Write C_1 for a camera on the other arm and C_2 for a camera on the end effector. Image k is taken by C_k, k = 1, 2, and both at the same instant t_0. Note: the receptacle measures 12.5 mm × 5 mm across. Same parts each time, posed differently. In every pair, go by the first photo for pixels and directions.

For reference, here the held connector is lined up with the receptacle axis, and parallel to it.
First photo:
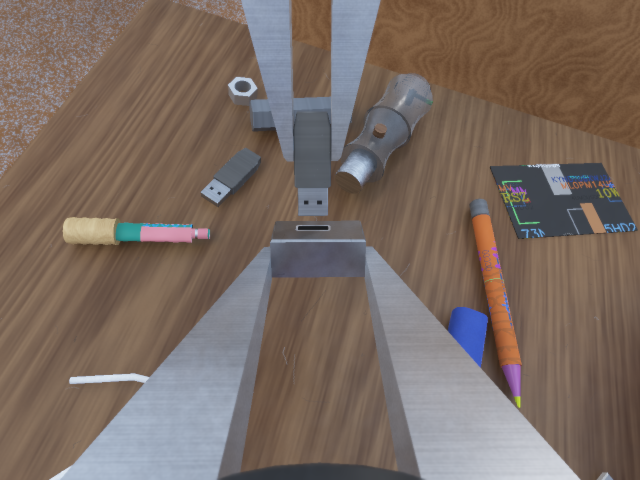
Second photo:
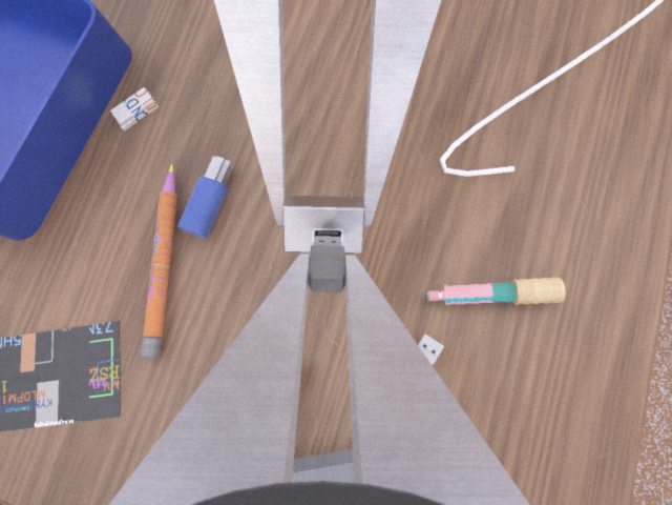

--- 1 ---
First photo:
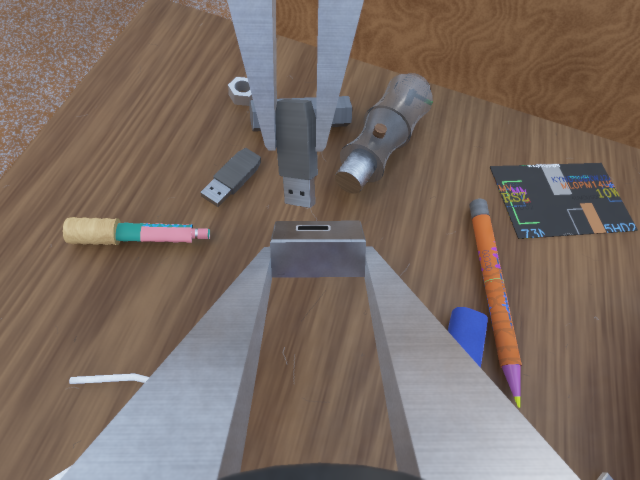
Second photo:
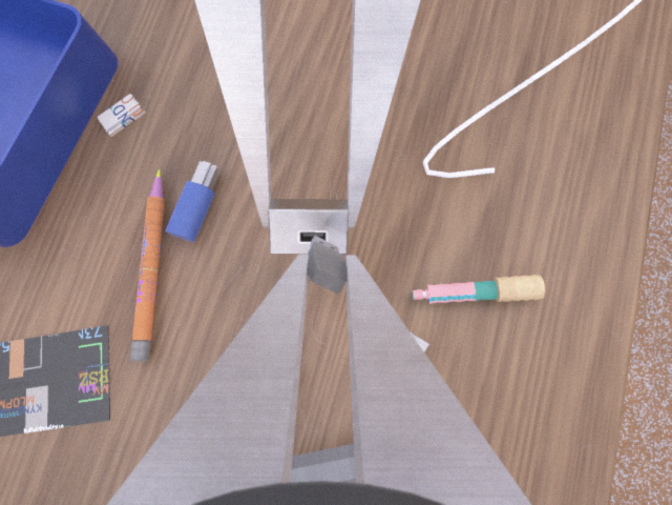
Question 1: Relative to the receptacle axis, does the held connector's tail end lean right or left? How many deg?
left, 2°
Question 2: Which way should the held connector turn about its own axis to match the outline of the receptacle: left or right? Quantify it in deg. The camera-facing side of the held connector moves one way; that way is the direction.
right, 28°
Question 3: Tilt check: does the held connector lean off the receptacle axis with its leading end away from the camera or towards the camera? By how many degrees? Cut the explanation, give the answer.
away, 5°
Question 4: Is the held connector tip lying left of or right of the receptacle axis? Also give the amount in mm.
left, 5 mm
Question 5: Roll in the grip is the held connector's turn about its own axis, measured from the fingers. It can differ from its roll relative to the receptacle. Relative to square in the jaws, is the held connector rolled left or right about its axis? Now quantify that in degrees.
left, 27°
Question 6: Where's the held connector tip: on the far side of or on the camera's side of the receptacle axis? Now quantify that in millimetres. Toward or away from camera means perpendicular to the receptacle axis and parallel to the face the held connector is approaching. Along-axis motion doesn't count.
0 mm
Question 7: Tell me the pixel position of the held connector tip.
(300, 204)
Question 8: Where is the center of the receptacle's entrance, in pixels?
(313, 227)
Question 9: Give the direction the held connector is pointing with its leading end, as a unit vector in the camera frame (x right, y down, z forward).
[0.03, 0.89, 0.46]

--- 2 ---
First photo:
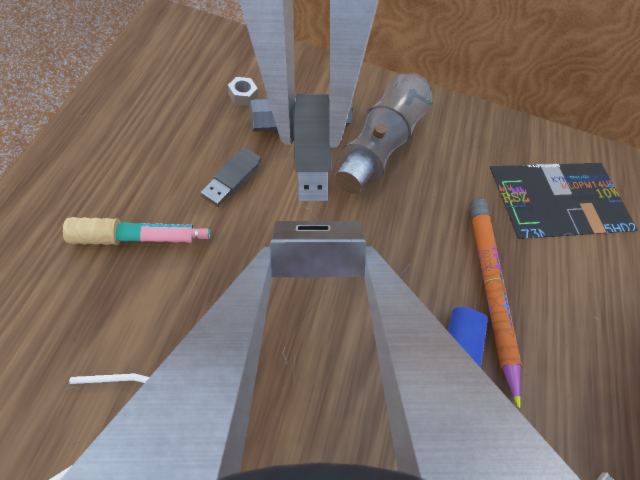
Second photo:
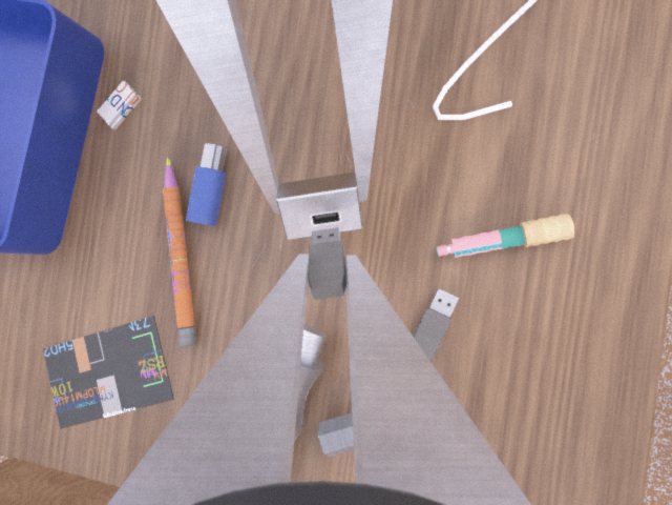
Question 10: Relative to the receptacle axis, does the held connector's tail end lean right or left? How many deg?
0°
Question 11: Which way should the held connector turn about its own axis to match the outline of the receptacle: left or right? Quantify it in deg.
0°
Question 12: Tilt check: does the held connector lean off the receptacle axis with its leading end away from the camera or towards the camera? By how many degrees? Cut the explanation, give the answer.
0°
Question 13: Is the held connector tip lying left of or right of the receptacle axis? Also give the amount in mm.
0 mm
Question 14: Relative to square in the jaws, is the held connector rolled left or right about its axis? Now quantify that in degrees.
right, 10°
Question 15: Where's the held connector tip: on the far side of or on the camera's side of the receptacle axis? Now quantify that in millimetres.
0 mm
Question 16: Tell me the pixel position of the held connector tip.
(313, 199)
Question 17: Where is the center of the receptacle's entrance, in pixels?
(313, 227)
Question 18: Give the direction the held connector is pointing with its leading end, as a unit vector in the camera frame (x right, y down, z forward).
[0.00, 0.92, 0.38]
